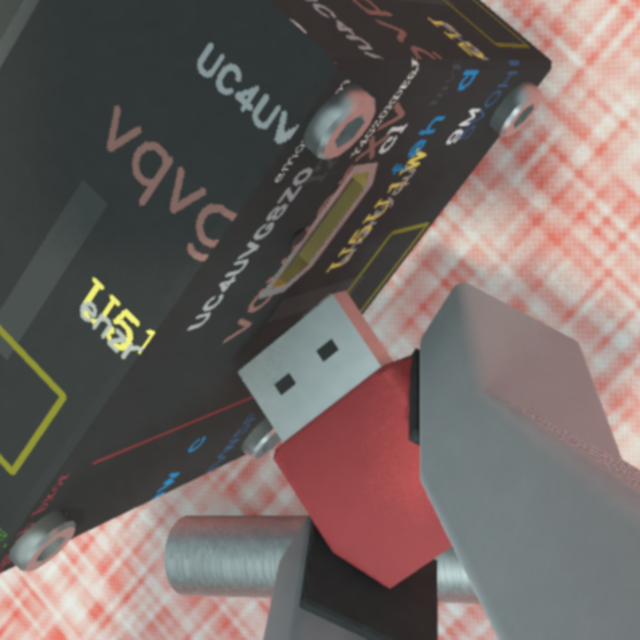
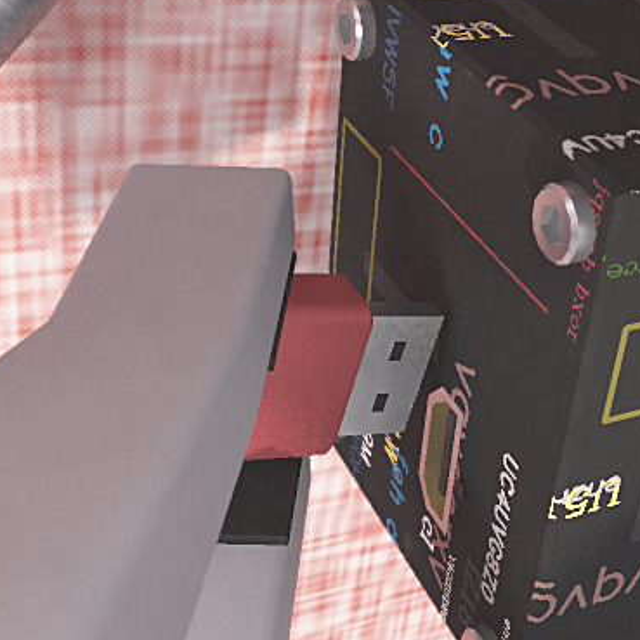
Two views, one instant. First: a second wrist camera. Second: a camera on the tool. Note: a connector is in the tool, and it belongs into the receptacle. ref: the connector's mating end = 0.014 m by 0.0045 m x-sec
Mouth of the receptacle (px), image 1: (323, 229)
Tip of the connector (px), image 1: (294, 328)
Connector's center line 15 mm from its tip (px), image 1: (376, 453)
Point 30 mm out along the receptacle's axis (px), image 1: (552, 444)
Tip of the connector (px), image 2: (415, 363)
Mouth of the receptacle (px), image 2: (439, 455)
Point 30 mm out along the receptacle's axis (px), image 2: (159, 524)
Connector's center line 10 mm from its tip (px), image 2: (328, 365)
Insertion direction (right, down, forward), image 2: [0.88, -0.18, 0.45]
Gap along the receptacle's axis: 3 mm
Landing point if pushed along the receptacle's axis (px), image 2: (440, 358)
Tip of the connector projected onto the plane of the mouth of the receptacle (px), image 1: (274, 309)
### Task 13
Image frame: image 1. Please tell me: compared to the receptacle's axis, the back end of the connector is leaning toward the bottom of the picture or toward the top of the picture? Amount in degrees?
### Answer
12° down
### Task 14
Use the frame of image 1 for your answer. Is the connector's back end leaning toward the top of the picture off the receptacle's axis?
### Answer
No
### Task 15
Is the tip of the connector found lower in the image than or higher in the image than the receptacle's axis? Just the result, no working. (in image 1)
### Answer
Lower
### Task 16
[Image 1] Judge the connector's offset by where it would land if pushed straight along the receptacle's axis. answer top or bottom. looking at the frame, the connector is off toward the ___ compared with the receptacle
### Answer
bottom
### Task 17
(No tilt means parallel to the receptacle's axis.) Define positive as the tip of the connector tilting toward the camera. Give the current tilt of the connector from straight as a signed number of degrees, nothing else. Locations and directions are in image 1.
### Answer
4
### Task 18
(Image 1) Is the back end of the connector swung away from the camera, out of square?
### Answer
Yes
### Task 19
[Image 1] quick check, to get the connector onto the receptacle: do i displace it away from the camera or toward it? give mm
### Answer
toward the camera, 7 mm
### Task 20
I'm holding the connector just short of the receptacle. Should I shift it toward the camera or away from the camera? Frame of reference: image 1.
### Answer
I should shift it toward the camera.
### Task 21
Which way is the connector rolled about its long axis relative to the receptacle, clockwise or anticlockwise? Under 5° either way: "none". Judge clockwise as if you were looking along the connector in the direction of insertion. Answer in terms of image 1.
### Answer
none
